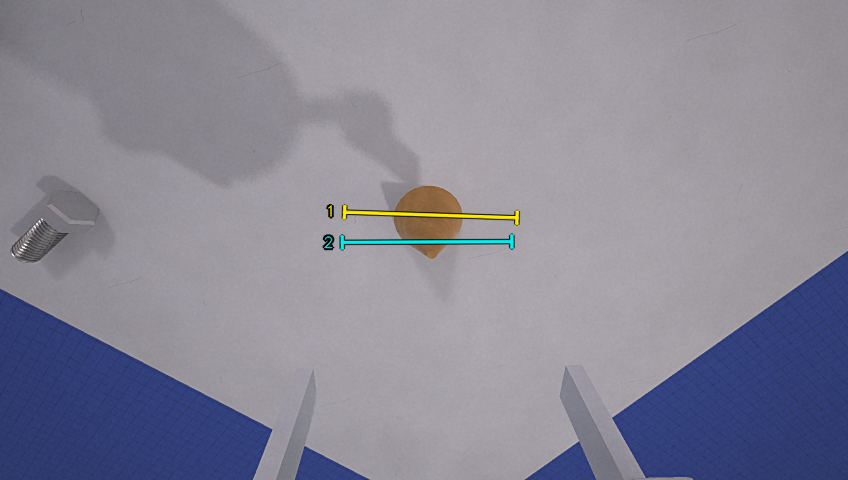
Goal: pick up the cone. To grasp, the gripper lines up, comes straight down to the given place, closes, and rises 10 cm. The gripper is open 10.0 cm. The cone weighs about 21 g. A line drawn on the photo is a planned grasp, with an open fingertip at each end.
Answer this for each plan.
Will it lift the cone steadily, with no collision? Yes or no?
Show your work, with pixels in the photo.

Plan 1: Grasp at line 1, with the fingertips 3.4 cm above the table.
Open fingertips: [344, 212] and [517, 217]
Way in: clear.
The fingers overlap it by 0.8 cm from their tips.
They meet a corner or a slope.
That's too steep for friction to hold.
Answer: No
